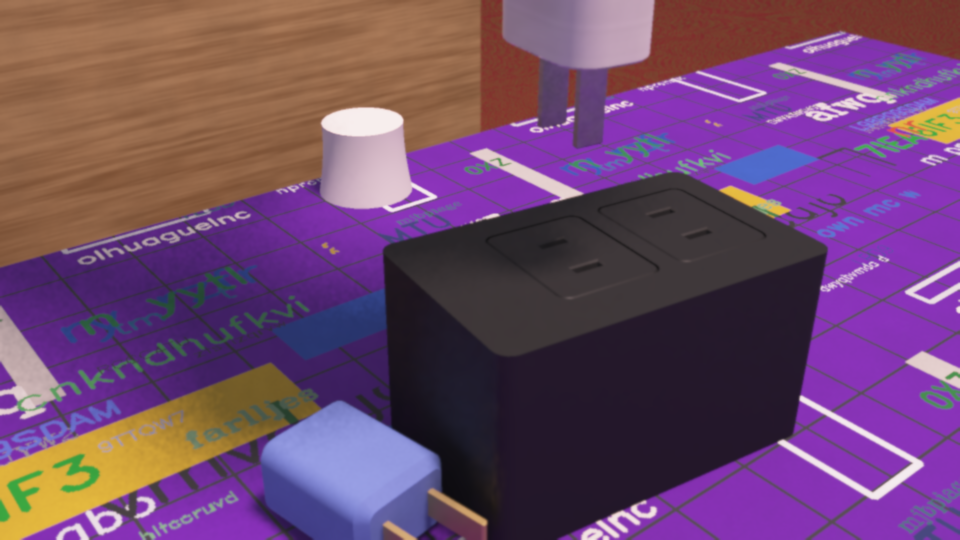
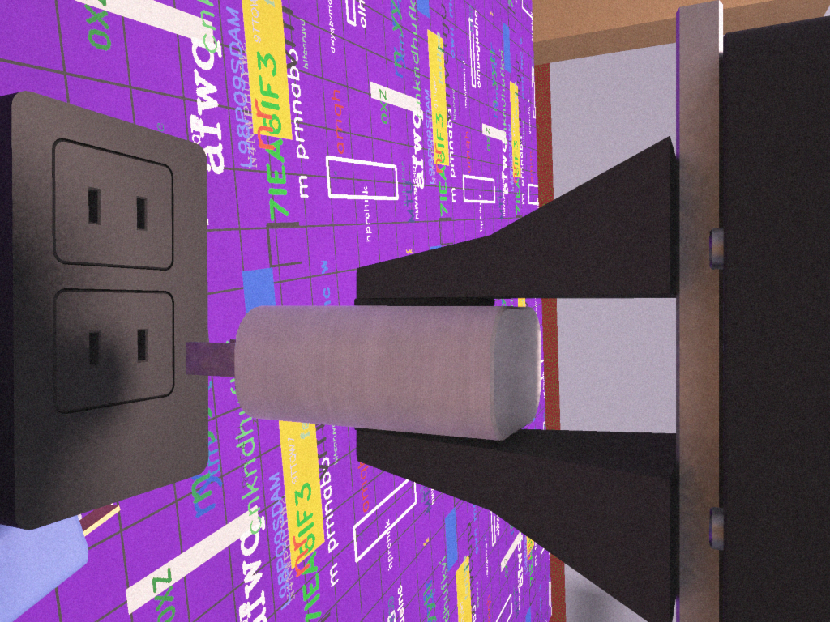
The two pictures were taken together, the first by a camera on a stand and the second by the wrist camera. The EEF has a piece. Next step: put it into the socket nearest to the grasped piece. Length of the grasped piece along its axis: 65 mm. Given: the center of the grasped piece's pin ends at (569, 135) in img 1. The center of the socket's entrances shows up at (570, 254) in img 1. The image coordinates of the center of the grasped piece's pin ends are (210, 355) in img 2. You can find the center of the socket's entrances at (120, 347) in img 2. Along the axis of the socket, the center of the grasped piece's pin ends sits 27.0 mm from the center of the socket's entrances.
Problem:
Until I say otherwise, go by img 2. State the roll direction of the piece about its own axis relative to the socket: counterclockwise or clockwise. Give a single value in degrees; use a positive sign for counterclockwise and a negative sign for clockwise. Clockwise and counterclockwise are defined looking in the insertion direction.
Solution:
-1
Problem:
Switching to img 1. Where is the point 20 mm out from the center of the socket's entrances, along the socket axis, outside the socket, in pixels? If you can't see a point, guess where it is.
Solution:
(574, 167)
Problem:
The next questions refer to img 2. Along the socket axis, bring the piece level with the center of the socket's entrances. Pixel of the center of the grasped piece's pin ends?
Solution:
(116, 352)
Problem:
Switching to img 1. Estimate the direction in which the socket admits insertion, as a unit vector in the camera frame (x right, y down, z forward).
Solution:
[0.00, 0.88, 0.48]
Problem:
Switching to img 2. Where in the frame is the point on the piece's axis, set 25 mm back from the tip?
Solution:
(313, 360)
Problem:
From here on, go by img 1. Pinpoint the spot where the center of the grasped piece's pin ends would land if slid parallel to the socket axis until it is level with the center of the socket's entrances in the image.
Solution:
(563, 253)
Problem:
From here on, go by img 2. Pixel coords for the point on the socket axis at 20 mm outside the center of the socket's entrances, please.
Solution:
(187, 349)
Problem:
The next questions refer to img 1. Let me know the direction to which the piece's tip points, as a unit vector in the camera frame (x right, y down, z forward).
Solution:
[-0.01, 0.87, 0.49]
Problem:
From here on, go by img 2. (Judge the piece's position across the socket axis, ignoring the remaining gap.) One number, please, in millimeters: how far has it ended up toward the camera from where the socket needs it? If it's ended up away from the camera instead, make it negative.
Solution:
+0.9 mm
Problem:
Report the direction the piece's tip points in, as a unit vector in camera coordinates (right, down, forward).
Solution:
[-0.91, 0.00, 0.41]
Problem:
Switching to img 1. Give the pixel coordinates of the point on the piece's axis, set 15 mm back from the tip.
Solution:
(572, 63)
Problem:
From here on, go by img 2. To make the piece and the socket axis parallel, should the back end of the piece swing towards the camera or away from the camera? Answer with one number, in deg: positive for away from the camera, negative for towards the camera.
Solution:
-1
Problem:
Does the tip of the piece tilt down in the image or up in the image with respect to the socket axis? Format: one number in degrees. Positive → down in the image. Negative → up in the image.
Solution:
0
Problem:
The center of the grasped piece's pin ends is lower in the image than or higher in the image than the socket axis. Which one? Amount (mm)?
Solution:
1.1 mm lower
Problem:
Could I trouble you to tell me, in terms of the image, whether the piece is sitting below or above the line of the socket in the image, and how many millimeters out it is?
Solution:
Below, 1.1 mm
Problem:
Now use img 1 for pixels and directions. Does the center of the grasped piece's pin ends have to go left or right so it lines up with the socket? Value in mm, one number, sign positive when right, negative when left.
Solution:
1.4
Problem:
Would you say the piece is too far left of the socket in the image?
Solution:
Yes
